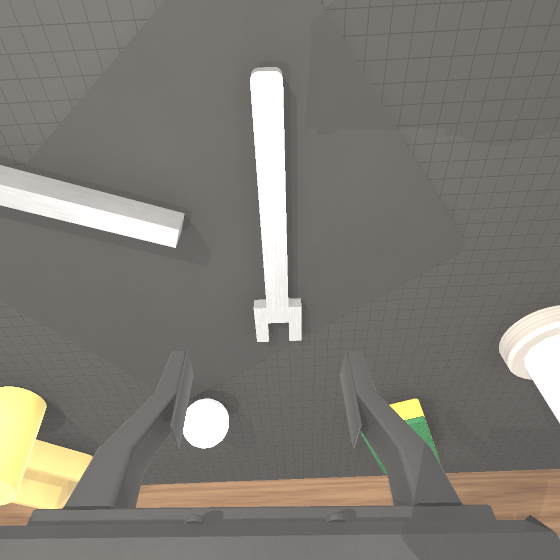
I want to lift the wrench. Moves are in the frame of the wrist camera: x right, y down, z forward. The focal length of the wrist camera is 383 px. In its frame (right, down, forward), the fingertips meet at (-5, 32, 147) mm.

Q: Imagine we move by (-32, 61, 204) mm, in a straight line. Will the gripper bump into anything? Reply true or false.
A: false

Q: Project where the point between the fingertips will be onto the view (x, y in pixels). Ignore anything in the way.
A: (240, 381)

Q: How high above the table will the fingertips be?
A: 45 mm

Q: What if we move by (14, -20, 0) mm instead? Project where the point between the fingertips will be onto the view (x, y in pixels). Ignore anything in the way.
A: (303, 311)

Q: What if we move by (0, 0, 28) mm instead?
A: (269, 350)

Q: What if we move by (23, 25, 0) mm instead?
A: (326, 428)

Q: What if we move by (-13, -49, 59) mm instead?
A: (246, 247)
